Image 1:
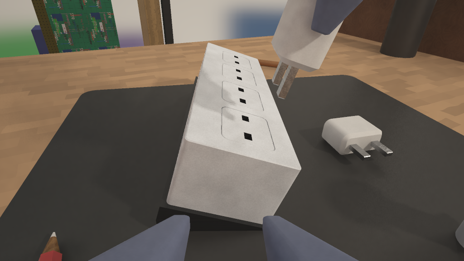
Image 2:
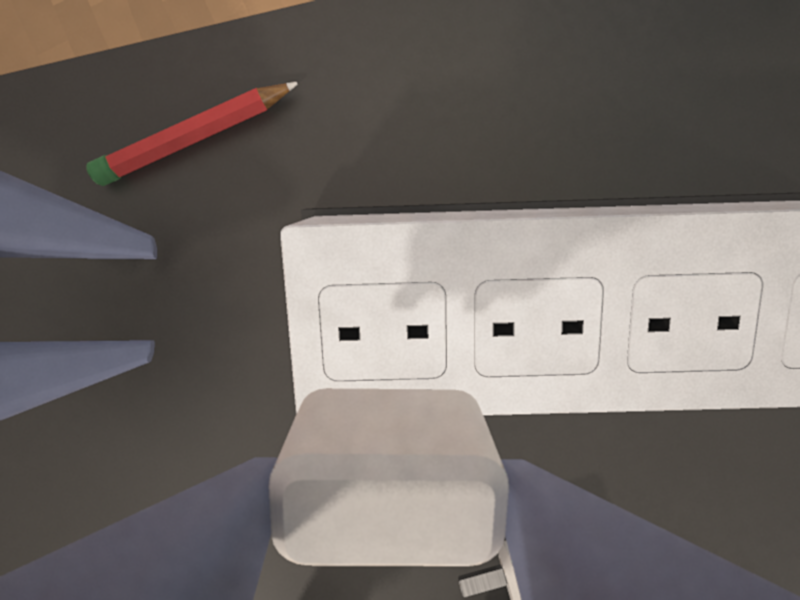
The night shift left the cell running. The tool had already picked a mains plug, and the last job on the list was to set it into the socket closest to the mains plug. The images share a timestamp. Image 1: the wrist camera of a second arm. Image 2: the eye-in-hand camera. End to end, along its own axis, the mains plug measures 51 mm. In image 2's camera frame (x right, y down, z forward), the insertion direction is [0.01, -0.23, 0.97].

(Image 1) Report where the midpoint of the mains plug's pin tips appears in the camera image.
[277, 89]
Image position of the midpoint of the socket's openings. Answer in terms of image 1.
[246, 126]
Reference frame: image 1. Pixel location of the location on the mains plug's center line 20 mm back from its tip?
[292, 56]
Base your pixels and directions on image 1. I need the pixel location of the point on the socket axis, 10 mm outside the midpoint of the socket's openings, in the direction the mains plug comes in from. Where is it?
[252, 113]
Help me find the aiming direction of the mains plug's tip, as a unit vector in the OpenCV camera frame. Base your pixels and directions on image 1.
[-0.32, 0.83, 0.46]
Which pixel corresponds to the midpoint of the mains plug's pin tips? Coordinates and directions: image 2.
[390, 394]
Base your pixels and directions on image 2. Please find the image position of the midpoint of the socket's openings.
[383, 332]
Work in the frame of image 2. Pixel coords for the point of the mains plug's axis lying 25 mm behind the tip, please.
[389, 442]
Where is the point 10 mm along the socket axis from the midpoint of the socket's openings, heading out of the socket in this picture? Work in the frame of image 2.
[382, 342]
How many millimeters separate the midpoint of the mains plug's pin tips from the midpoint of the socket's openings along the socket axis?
27.7 mm
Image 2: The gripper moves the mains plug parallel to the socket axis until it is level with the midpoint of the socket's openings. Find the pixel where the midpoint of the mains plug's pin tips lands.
[392, 359]
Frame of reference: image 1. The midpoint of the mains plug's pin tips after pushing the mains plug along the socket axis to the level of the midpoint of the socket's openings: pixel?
[259, 128]
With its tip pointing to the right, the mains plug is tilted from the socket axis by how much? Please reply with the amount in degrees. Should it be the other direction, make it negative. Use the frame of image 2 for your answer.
-1
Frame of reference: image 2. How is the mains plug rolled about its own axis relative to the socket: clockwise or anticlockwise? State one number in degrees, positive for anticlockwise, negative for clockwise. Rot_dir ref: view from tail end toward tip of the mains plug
-3
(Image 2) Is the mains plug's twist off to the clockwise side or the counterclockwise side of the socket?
clockwise
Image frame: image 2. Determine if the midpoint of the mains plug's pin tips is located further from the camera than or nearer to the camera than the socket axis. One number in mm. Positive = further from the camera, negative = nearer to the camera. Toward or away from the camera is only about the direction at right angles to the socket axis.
8.6
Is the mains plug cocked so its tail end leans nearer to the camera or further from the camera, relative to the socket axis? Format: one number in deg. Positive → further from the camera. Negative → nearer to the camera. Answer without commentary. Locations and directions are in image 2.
0
